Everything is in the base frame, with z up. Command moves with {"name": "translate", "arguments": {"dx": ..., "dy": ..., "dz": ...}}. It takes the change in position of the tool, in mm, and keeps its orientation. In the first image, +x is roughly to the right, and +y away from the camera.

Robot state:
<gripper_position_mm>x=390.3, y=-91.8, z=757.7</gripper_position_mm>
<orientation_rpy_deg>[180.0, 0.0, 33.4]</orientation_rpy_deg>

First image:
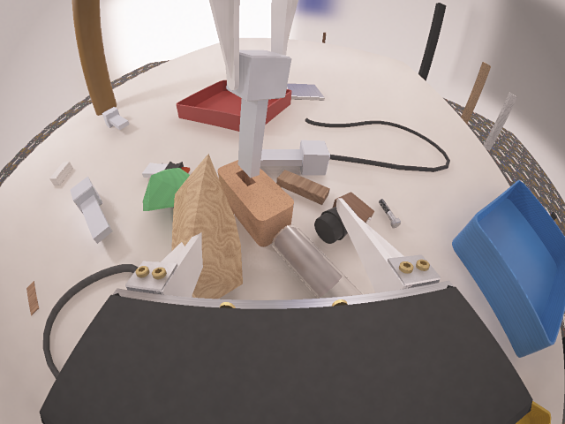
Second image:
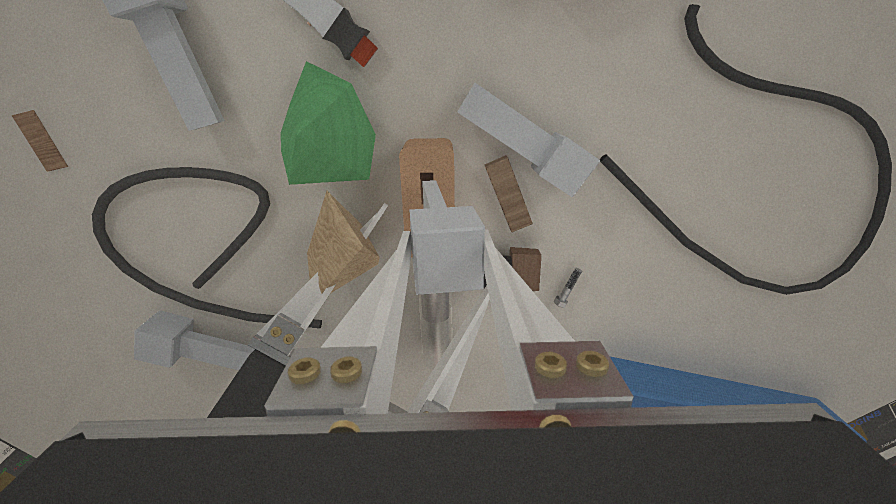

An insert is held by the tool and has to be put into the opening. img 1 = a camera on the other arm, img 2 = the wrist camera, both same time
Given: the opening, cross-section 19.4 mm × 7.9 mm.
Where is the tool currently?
x=390.3, y=-91.8, z=757.7

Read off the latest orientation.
[180.0, 0.0, 33.4]

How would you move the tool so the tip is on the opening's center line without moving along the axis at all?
{"name": "translate", "arguments": {"dx": -2.8, "dy": 1.3, "dz": 0.0}}

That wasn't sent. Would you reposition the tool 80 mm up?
{"name": "translate", "arguments": {"dx": 0.0, "dy": 0.0, "dz": 80.0}}
